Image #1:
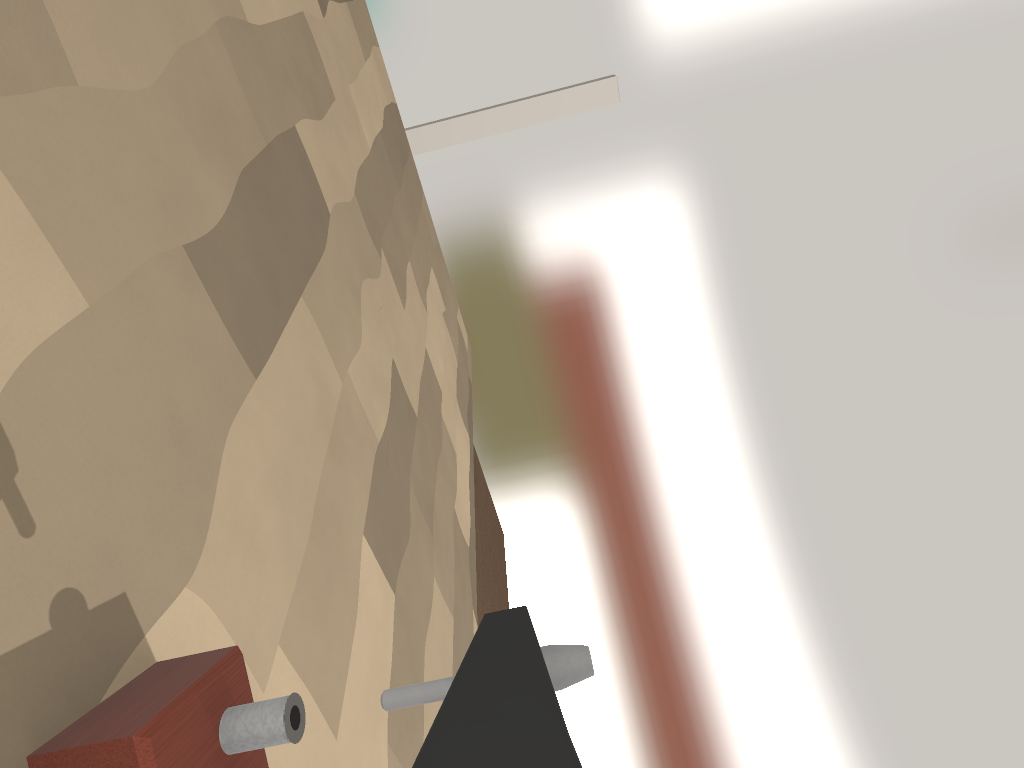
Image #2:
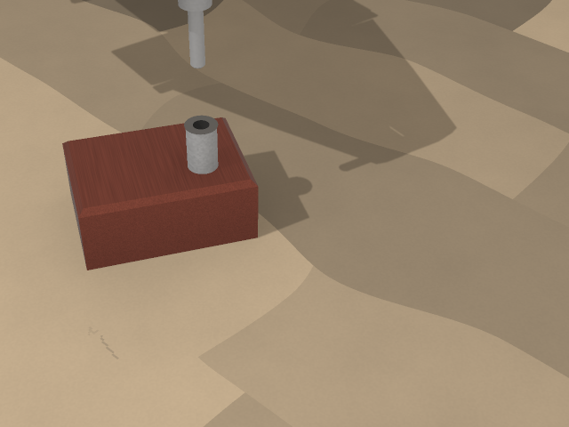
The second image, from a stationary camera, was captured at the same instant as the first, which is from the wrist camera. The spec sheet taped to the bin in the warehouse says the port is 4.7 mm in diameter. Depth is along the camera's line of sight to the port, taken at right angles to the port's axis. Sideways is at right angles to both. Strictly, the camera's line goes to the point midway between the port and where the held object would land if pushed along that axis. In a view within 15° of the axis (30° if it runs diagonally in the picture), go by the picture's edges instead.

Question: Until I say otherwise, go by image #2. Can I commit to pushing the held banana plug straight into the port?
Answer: Yes. It's lined up and straight, so guide it straight in.
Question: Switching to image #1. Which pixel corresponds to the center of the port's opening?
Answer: (295, 717)
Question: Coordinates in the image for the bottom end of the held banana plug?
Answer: (382, 701)
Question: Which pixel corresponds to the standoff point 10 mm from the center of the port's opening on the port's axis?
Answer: (341, 708)
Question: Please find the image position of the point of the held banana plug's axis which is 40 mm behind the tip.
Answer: (575, 663)
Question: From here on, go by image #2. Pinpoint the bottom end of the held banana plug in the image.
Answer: (198, 66)
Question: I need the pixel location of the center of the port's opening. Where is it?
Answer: (201, 124)
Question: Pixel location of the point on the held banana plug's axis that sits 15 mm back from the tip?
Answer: (195, 14)
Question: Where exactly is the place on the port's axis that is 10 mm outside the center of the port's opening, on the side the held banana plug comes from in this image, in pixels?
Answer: (199, 94)
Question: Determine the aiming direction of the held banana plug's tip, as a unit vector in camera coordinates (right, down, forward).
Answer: [-0.02, 0.77, 0.64]
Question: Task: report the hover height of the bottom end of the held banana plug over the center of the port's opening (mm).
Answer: 19 mm
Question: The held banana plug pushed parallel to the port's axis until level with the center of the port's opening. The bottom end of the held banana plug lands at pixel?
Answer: (200, 124)
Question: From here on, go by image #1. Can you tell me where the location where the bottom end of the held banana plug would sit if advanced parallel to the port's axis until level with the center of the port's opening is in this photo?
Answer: (295, 718)
